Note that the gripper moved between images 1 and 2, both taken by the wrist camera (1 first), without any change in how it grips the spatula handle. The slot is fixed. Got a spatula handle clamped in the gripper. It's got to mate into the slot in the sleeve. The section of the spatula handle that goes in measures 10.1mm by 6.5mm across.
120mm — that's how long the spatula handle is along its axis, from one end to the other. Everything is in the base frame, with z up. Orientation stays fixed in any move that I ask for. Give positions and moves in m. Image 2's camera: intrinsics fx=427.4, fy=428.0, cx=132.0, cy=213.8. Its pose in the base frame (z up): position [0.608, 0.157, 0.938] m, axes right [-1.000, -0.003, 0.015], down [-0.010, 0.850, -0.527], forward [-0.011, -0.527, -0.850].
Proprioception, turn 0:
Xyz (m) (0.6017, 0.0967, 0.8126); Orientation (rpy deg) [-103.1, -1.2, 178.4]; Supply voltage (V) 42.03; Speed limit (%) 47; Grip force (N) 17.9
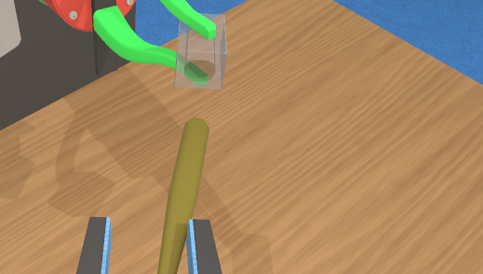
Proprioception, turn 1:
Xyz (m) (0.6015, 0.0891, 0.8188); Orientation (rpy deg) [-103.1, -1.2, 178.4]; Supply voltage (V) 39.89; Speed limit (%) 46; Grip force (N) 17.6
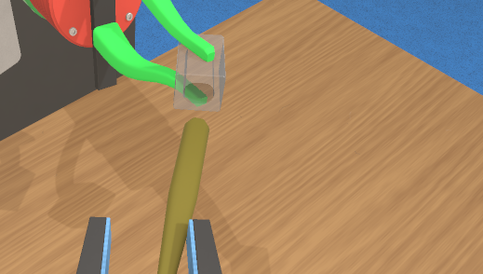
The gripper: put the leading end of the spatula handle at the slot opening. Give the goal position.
(0.5978, 0.0622, 0.8091)
